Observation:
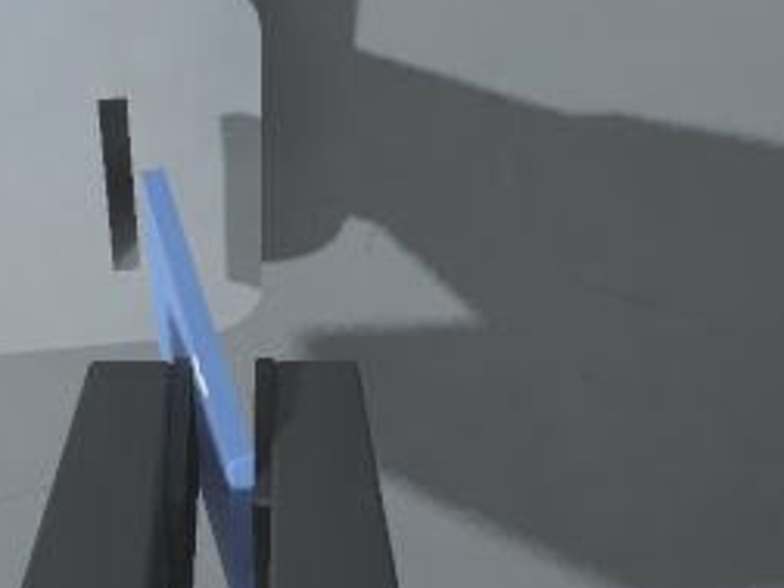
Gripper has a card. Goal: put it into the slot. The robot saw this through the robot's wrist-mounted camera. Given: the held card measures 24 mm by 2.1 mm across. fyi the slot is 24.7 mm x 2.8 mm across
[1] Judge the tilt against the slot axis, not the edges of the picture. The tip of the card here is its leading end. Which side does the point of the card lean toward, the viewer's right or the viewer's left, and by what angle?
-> The viewer's left, 9°

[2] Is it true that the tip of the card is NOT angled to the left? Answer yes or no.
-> no

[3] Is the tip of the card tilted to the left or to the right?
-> The tip is tilted to the left.

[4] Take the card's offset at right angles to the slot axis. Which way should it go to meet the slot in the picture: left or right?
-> Left

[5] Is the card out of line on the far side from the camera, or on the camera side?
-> On the camera side, 2.1 mm.

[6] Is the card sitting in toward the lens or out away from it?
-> in

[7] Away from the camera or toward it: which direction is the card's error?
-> Toward the camera.
